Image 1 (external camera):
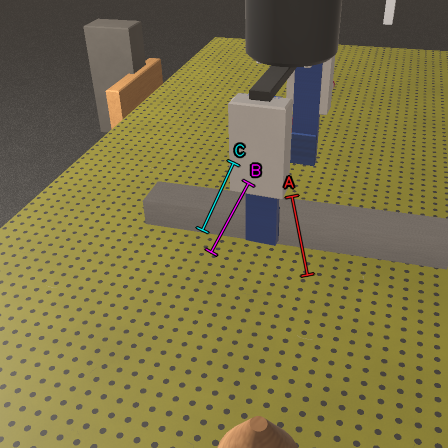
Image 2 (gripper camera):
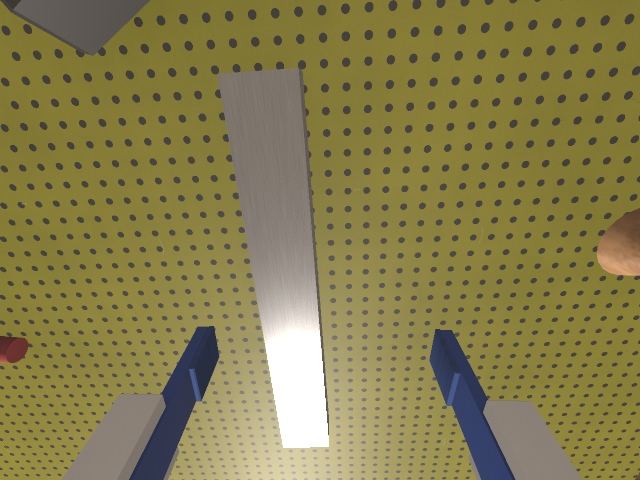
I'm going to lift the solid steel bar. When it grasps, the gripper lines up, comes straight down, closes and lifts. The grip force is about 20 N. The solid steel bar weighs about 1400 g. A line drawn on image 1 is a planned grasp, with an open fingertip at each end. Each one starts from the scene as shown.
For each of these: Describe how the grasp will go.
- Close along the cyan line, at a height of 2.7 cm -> The fingers miss it, and close on air.
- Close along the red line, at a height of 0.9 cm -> It swings in the fingers, since they grip too far from its center of mass.
